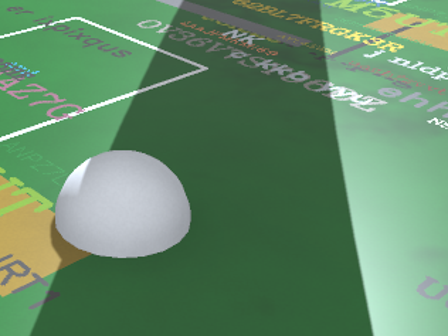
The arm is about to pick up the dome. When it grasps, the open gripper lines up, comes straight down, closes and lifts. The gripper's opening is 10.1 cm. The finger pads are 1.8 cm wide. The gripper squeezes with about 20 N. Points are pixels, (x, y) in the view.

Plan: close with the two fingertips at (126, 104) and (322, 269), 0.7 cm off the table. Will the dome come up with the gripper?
No
